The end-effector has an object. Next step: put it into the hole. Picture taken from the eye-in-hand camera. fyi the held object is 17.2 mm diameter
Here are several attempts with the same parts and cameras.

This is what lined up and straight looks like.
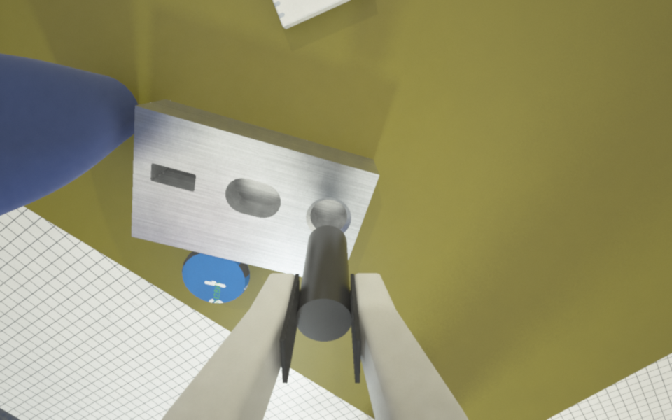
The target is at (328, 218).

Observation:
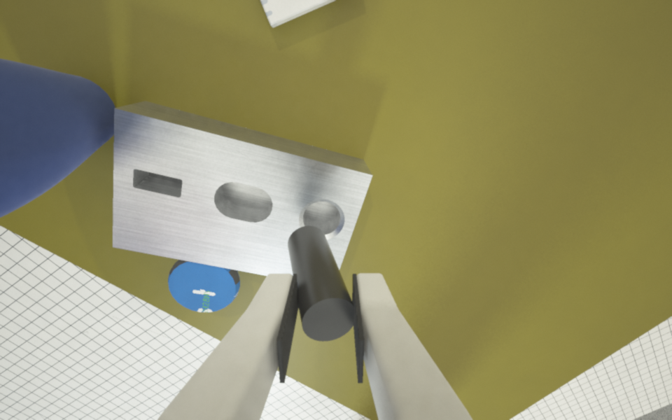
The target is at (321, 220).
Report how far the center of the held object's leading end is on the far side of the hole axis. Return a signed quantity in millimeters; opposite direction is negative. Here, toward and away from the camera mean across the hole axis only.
0
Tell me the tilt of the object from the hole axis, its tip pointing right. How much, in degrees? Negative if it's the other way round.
-9
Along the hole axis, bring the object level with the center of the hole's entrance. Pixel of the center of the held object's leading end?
(307, 220)

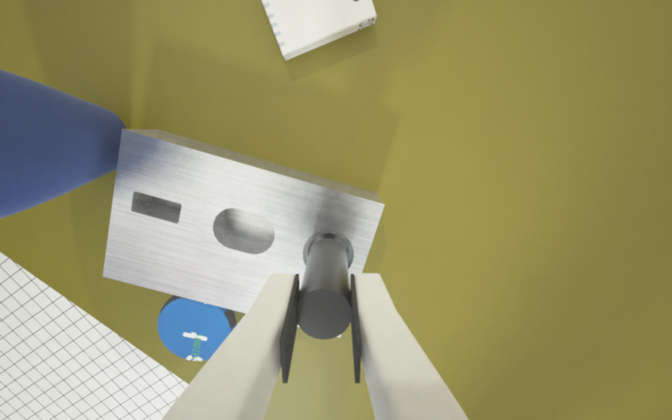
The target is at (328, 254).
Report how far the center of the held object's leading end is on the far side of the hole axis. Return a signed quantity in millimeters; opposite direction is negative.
0
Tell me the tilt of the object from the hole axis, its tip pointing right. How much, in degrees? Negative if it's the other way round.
0
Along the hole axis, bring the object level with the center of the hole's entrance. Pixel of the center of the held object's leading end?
(327, 255)

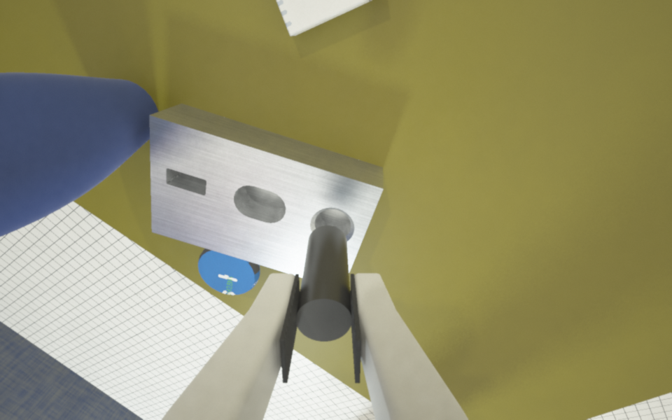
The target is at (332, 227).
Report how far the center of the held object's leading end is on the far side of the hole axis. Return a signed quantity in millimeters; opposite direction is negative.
-7
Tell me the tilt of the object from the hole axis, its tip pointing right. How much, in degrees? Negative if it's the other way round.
-6
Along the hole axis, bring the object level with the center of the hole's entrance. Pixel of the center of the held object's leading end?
(334, 215)

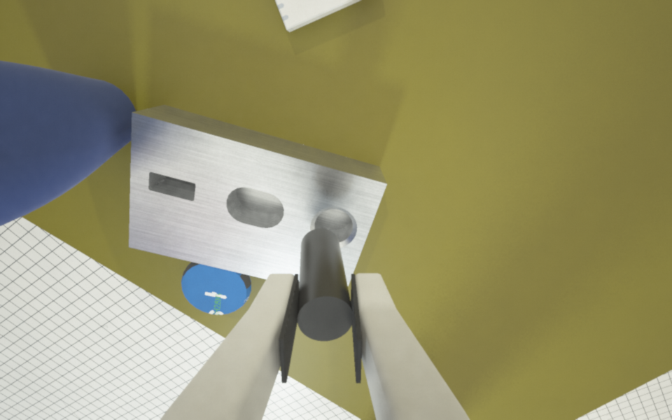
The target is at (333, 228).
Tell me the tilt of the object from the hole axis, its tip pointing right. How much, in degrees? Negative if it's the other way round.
-4
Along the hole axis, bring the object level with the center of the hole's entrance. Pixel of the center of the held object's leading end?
(321, 228)

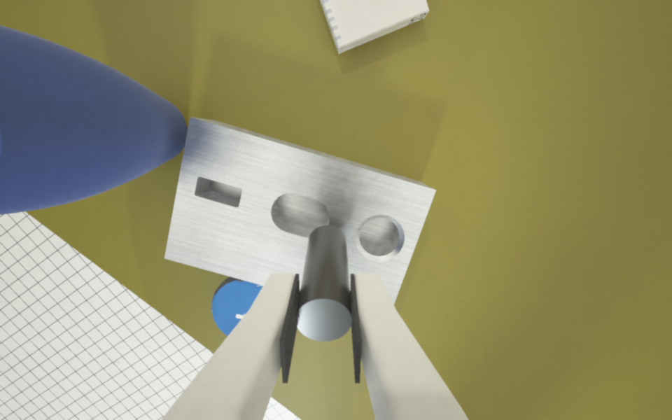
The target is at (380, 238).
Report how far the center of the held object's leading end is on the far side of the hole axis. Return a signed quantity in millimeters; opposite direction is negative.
-5
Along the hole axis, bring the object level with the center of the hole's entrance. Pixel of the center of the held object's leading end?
(328, 235)

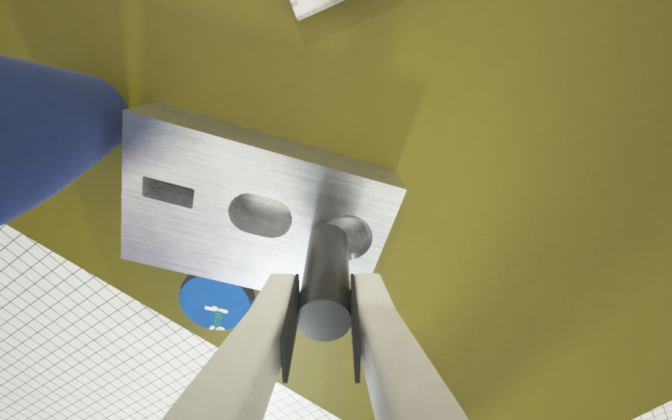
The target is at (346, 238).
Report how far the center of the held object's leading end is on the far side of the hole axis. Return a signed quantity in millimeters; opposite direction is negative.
0
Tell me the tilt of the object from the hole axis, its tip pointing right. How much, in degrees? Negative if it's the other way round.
1
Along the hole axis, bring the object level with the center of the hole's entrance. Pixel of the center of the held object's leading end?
(328, 238)

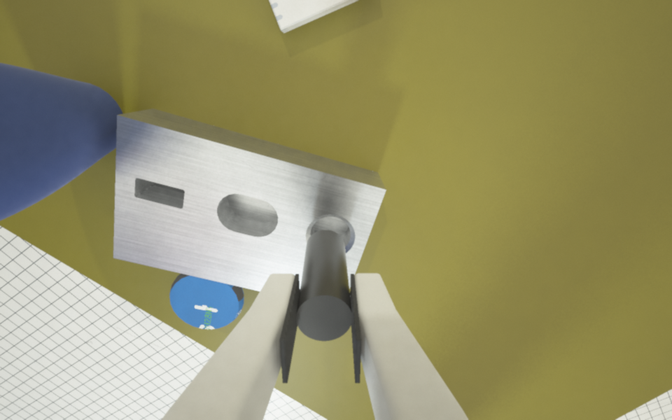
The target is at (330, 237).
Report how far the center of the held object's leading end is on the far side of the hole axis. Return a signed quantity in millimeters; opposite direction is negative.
1
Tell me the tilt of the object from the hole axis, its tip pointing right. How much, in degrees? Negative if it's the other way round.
-1
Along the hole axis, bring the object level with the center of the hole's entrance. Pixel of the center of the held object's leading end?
(325, 238)
